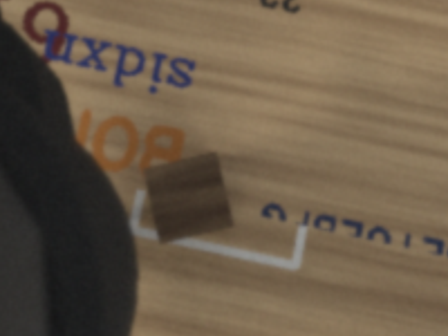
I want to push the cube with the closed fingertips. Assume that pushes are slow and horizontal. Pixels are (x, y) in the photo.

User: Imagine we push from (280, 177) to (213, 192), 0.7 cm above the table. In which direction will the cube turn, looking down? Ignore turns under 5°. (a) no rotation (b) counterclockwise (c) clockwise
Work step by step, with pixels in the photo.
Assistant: In the photo, it goes mostly left.
The center of mass is at (188, 198).
The push's line passes through the center of mass.
Pushing left, through the center of mass, slides it with almost no turn.
Answer: a
